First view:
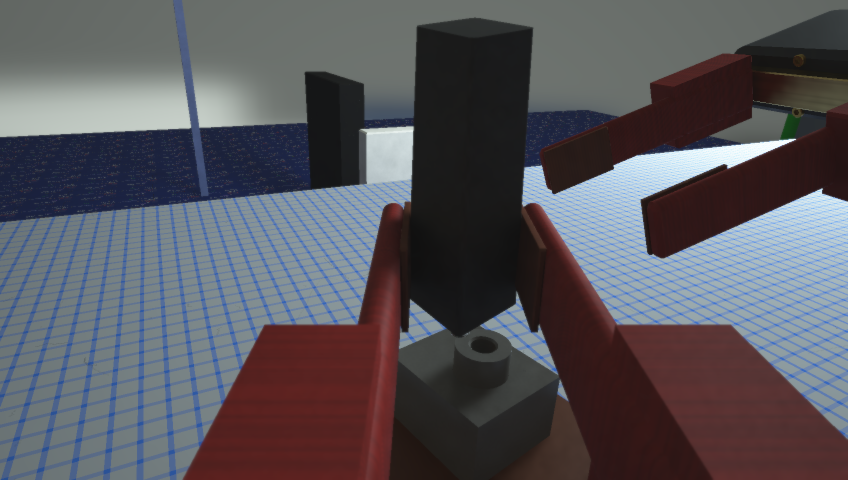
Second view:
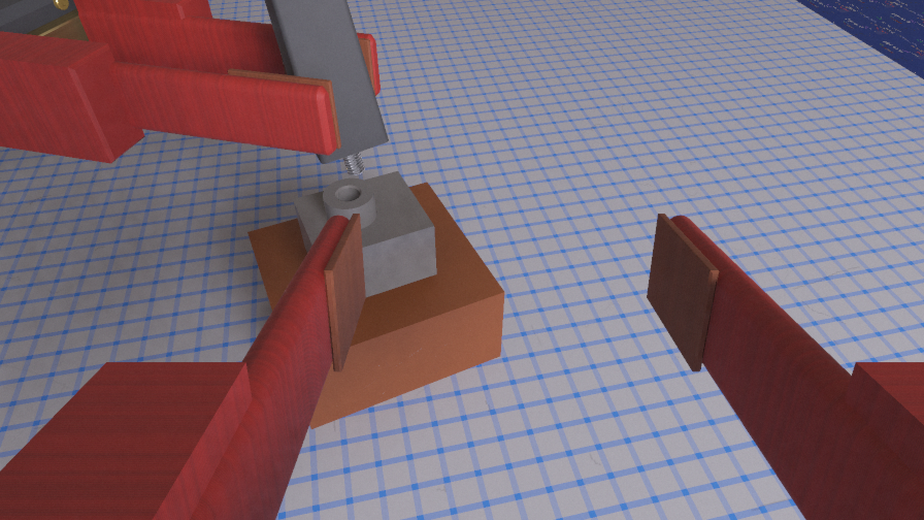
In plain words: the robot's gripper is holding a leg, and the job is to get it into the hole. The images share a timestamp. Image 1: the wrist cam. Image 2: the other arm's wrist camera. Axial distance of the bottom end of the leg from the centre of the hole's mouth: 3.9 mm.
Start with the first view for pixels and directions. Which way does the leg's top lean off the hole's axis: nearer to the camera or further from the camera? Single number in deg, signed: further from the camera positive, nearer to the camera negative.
-9
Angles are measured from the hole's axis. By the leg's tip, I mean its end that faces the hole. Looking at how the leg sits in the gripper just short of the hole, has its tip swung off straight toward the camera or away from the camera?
Its tip has swung 9° away from the camera.
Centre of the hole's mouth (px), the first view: (483, 344)
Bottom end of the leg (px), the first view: (459, 331)
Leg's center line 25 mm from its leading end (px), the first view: (463, 257)
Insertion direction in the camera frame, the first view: [-0.04, 0.92, 0.39]
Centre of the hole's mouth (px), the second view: (348, 193)
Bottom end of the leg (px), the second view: (356, 171)
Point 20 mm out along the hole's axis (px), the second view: (339, 139)
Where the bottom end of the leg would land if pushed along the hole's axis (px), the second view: (357, 180)
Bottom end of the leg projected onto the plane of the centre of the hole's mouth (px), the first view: (458, 342)
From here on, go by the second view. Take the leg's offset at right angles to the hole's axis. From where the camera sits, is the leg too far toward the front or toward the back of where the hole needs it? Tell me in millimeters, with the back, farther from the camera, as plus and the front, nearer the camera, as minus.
+6 mm
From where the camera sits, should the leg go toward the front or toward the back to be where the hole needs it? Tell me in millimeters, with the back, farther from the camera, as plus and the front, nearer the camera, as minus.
-6 mm
